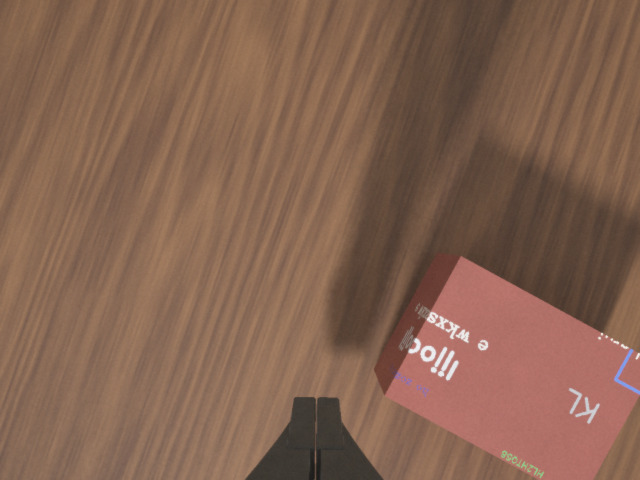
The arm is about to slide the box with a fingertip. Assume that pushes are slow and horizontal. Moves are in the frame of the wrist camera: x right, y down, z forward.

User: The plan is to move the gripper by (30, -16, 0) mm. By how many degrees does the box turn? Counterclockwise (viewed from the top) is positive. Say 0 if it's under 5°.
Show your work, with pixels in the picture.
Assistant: The push goes from (315, 429) to (420, 372).
In the picture, it goes mostly right.
The center of mass is at (502, 366). Projected to the push's height, it's at (509, 371).
The push's line passes above the center of mass.
Pushing right, above the center of mass, turns it clockwise.
Answer: -13
